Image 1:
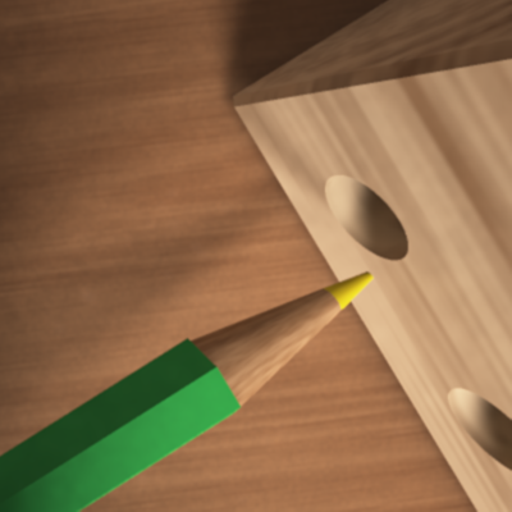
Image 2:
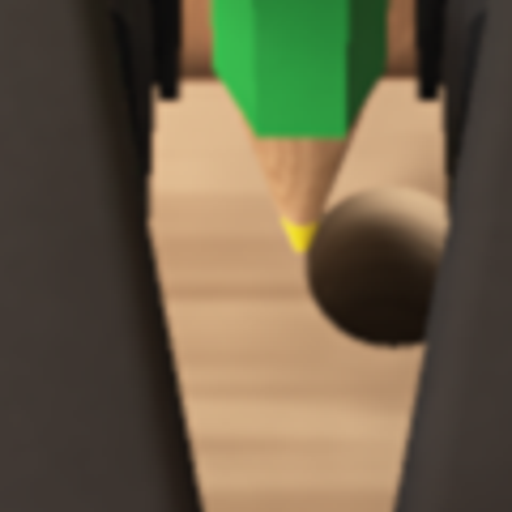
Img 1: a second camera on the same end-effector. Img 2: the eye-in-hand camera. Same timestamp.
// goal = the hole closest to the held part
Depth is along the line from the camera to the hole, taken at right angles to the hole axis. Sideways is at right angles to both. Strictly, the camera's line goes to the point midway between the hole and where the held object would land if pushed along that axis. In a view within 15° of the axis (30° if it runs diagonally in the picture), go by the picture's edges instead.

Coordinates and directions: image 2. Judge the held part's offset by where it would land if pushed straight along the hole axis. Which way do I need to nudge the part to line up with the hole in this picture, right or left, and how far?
Right, 5.6 mm
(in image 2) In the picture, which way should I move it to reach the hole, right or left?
right
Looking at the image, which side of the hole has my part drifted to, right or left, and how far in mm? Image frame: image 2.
Left, 5.6 mm
